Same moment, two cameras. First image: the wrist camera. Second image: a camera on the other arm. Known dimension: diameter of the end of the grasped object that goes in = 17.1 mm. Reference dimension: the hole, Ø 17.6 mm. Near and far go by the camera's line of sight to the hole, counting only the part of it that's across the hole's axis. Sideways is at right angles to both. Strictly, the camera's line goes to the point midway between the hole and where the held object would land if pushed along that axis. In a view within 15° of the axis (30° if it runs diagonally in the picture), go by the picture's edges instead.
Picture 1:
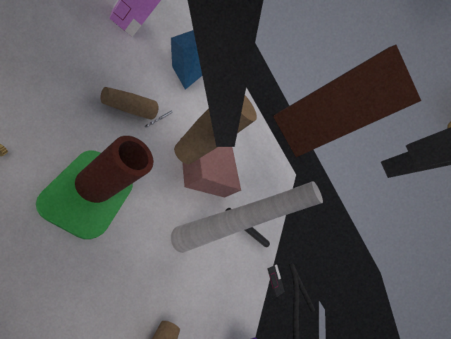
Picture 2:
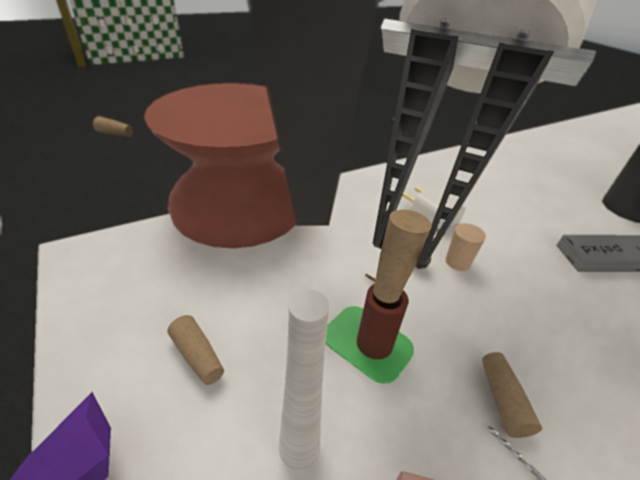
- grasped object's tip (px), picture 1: [184, 153]
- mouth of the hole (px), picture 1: [134, 155]
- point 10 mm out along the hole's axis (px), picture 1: [144, 147]
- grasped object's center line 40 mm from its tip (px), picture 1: [237, 108]
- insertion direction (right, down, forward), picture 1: [-0.77, 0.39, 0.51]
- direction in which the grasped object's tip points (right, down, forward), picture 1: [-0.70, 0.46, 0.55]
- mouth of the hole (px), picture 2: [387, 297]
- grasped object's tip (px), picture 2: [386, 293]
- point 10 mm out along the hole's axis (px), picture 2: [390, 285]
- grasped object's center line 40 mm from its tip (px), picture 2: [408, 227]
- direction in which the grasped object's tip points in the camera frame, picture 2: [-0.12, 0.80, 0.59]
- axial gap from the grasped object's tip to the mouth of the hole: 21.4 mm
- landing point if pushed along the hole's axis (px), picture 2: [379, 319]
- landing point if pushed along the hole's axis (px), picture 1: [160, 168]

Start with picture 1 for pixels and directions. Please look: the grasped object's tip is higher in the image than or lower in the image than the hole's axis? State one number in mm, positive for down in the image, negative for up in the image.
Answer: 14.5

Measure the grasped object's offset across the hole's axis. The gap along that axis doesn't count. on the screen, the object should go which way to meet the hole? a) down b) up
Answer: b

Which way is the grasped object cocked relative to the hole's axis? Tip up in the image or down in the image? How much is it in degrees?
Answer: down, 6 degrees

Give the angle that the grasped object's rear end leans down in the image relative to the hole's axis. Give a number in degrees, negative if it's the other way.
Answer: -6

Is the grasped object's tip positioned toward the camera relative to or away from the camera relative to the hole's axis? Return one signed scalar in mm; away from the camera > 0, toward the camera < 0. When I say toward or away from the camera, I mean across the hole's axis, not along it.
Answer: 9.3

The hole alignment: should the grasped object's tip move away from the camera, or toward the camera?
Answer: toward

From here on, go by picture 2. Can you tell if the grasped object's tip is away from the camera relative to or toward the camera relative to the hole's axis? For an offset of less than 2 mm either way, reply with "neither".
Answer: toward

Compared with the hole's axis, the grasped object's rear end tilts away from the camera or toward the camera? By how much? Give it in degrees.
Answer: away, 6 degrees

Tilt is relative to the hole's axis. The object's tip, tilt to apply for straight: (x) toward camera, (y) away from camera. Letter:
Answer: y
